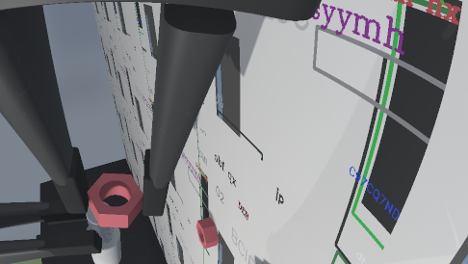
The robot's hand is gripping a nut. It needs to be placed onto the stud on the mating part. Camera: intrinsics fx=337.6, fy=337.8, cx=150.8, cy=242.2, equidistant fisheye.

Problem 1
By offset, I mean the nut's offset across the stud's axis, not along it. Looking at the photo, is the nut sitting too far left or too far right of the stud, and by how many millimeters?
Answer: Too far right, 10 mm
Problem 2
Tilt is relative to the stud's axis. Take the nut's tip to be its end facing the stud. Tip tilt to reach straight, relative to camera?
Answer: 6.4° away from the camera.
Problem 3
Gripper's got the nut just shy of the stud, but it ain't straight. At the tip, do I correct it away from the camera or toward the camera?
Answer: Away
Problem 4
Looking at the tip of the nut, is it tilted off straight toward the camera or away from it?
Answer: Toward
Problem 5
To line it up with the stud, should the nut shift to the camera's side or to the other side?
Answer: the other side
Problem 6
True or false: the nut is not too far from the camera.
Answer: True
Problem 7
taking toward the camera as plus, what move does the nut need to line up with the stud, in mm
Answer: -4 mm
